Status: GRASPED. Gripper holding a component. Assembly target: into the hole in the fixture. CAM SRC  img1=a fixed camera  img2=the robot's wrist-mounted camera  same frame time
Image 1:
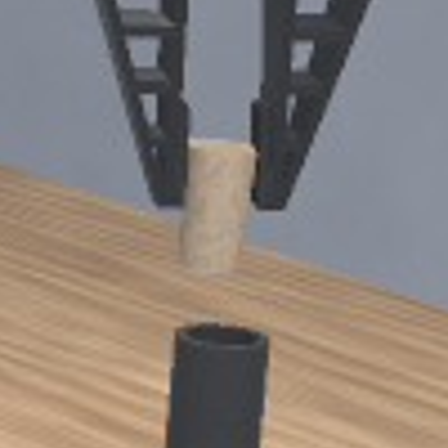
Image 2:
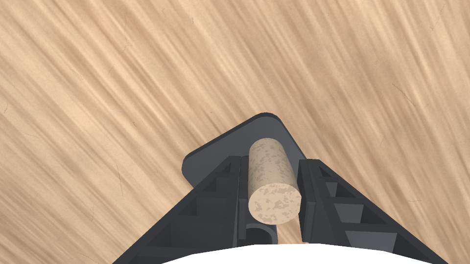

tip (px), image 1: (206, 266)
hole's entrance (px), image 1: (222, 335)
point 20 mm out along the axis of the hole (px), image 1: (231, 239)
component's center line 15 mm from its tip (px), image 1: (215, 199)
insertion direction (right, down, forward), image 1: [-0.08, 0.96, 0.28]
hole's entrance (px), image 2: (253, 242)
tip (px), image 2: (266, 153)
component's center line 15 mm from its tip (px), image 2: (271, 179)
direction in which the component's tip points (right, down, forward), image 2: [-0.03, -0.50, 0.87]
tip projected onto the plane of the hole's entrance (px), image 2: (265, 147)
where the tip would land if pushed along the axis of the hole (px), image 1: (204, 283)

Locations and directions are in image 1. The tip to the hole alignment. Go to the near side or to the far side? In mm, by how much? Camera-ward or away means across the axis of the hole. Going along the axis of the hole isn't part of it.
near side, 44.1 mm

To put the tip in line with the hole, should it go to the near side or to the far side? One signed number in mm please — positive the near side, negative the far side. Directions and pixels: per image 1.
44.1

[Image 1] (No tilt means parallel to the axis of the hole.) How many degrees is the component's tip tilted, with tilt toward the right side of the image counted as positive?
-3°

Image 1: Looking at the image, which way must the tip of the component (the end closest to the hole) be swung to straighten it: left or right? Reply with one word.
right

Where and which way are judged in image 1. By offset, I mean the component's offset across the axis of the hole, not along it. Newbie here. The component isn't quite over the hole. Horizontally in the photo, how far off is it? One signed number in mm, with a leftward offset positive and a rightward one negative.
+4.6 mm

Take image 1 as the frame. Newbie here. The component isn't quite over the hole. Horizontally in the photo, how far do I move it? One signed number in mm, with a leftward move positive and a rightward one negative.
-4.6 mm
